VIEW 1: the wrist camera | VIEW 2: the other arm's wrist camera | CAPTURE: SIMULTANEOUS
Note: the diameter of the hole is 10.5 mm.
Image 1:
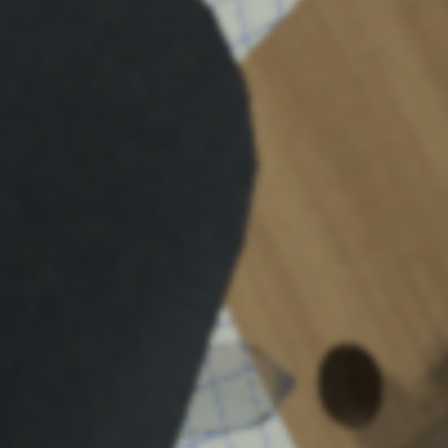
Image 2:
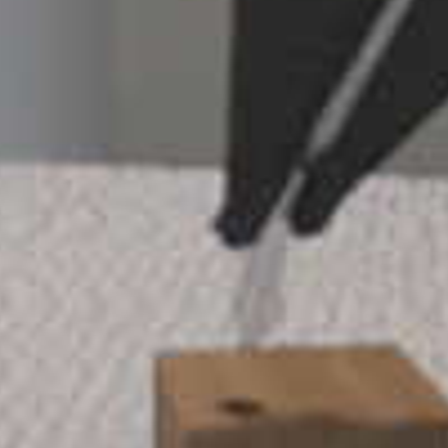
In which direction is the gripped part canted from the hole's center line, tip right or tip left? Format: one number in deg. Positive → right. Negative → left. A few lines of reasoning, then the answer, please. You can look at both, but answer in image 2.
Tip at (247, 353)
20 mm back along its center line: (263, 257)
If it were straight, that would be at (250, 256)
The difference has a component of 12.9 px right
At about 5.03 px/mm, that's 12.9 / 5.03 = 2.6 mm
Its rear end leans asin(2.6 / 20) = 7° that way, so its tip points left
=> -7

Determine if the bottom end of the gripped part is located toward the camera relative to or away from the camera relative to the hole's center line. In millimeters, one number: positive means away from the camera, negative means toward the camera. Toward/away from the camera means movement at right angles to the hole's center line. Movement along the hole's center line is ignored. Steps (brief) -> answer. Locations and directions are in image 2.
Image 2: tip at (247, 353), hole at (241, 407)
Image 1: tip at (287, 382), hole at (349, 385)
Let g be the gap along the axis, d the offset away from image 2's camera, and s the offset to the right in image 2
s ≈ 1.0 mm
In image 2 it looks 11.0 mm out along the axis: 0.95 g + 0.32 d = 11.0
In image 1 it looks -1.3 mm across the axis (down is positive): -0.97 d - 0.24 s = -1.3
Solving: g = 11.2 mm, d = 1.1 mm
=> 1.1

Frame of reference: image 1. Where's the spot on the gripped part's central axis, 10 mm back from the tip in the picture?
(232, 387)

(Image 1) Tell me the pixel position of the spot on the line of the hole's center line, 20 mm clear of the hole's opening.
(229, 402)

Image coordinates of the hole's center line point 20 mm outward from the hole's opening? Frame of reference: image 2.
(244, 313)

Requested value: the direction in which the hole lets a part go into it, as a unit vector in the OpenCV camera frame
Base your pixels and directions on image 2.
[-0.01, 0.92, 0.40]

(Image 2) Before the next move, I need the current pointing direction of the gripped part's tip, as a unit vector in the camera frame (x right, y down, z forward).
[-0.14, 0.90, 0.41]

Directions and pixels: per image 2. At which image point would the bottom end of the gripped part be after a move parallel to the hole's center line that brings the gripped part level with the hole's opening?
(246, 405)

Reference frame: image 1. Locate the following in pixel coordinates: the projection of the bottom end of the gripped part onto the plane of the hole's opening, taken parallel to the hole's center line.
(352, 374)
